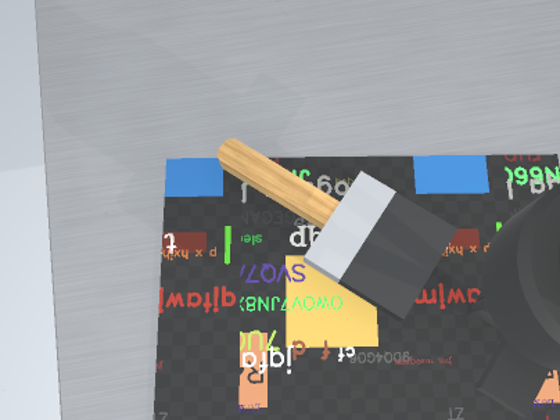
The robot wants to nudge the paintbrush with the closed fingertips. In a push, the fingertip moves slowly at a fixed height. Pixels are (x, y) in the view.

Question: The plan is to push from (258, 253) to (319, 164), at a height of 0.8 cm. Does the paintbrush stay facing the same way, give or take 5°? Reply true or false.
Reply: false

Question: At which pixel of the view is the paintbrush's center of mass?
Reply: (347, 225)

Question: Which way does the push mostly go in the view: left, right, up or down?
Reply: up
